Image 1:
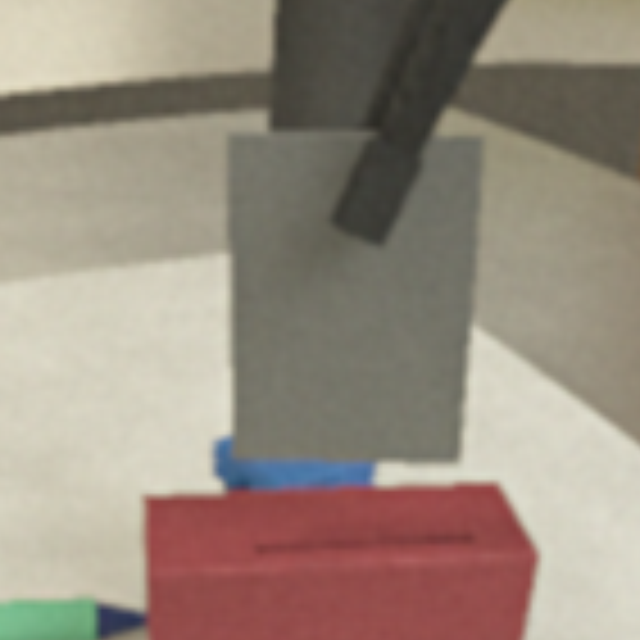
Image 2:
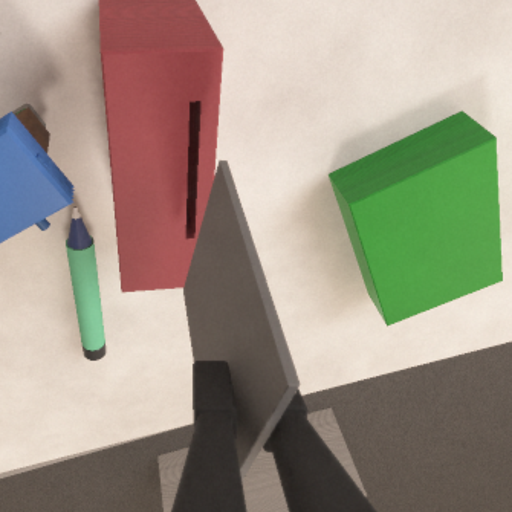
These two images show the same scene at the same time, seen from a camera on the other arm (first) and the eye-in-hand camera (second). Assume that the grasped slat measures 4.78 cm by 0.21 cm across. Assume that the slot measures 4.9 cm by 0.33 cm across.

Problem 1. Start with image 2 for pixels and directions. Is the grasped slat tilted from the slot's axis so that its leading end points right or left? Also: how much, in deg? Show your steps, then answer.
Leading end at (202, 232)
50 mm back along its center line: (233, 375)
If it were straight, that would be at (240, 372)
The difference has a component of 7.2 px left
At about 4.62 px/mm, that's 7.2 / 4.62 = 1.6 mm
Its tail end leans asin(1.6 / 50) = 2° that way, so its leading end points right
Answer: 2 degrees right
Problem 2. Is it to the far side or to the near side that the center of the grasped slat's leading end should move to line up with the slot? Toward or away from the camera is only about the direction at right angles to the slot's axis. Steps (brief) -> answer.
Image 2: leading end at (202, 232), slot at (192, 177)
Image 1: leading end at (346, 460), slot at (366, 543)
Let g be the gap along the axis, d the offset away from image 2's camera, and s the offset to the right in image 2
s ≈ -1.5 mm
In image 2 it looks 15.9 mm out along the axis: 0.54 g + 0.84 d + 0.01 s = 15.9
In image 1 it looks 16.9 mm out along the axis: 0.84 g - 0.26 d - 0.48 s = 16.9
Solving: g = 21.0 mm, d = 5.5 mm
Answer: Near side
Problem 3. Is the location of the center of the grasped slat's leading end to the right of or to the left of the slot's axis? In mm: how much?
1.5 mm left
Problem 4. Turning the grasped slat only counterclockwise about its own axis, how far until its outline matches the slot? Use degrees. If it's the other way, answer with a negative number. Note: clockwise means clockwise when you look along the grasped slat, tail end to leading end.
10
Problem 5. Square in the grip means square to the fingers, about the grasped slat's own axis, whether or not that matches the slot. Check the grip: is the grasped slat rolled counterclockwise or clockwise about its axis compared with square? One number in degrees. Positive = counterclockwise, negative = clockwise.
-11
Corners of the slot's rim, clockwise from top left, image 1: (254, 544), (471, 534), (475, 542), (255, 552)
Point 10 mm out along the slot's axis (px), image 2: (197, 194)
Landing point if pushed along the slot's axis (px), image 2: (192, 192)
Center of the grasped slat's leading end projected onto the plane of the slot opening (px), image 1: (340, 544)
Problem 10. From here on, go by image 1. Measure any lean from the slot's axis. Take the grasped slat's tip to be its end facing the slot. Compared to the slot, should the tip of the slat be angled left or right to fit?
Left.
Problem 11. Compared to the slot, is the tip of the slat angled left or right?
Right.
